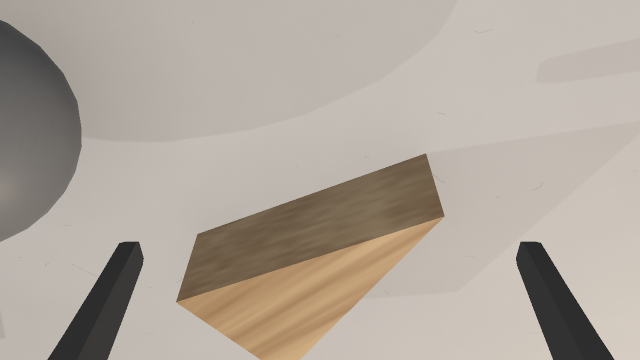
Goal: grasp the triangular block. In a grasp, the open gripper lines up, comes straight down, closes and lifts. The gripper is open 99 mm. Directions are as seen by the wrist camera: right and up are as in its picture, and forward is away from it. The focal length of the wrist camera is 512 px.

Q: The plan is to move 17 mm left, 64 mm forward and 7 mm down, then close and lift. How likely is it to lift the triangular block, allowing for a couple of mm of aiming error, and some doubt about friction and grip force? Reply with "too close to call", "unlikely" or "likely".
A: likely
